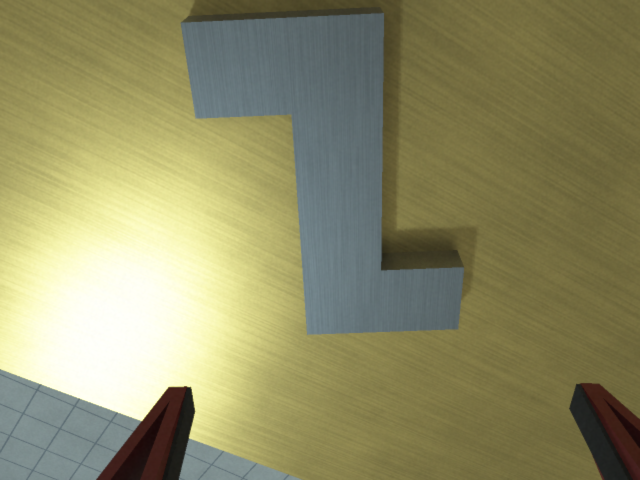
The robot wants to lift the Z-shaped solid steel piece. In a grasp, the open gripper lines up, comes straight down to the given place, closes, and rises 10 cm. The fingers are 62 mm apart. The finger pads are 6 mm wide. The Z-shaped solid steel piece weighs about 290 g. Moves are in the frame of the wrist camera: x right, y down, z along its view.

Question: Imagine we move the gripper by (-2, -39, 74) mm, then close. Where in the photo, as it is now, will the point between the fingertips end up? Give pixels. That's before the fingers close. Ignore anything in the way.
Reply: (348, 193)

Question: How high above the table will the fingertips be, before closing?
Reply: 6 mm

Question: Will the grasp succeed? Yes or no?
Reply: Yes

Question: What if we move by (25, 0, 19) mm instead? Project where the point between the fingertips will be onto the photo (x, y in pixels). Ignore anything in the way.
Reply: (498, 371)

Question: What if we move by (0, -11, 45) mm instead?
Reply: (362, 301)

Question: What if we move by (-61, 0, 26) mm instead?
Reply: (76, 363)
